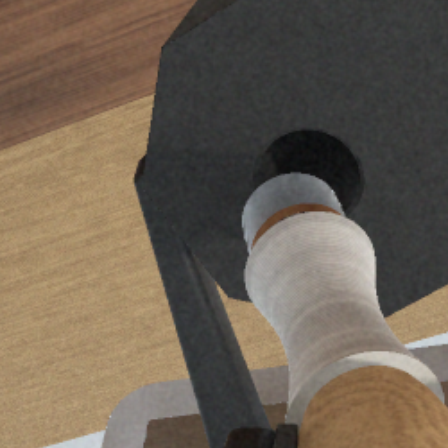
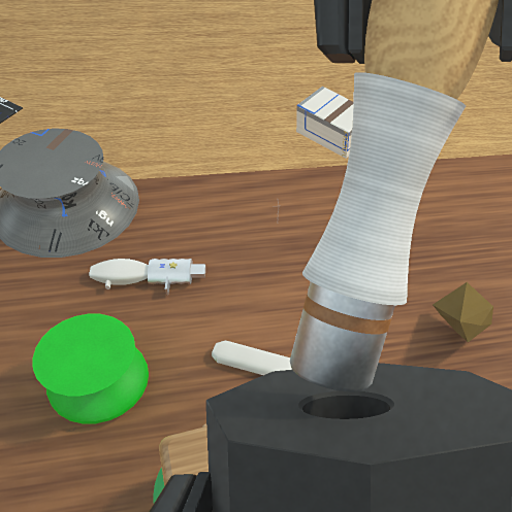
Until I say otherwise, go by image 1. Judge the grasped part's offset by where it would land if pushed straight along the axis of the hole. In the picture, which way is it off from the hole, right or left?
left
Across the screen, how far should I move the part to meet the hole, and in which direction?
1.4 mm to the right
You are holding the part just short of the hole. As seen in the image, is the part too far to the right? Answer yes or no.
No
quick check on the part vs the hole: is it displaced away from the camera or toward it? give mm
away from the camera, 4.0 mm
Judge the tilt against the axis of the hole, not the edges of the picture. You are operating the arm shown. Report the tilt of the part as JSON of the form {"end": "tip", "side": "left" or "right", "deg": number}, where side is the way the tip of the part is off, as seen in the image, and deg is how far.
{"end": "tip", "side": "left", "deg": 16}
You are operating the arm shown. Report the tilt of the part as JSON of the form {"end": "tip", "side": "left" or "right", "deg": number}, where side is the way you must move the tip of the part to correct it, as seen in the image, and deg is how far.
{"end": "tip", "side": "right", "deg": 16}
